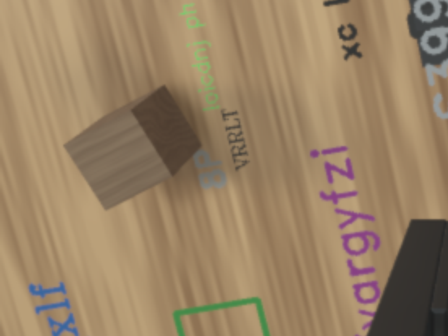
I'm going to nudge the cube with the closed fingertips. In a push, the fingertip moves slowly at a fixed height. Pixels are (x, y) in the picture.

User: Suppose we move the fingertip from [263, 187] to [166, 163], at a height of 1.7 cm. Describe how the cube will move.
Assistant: It slides along with almost no turn.
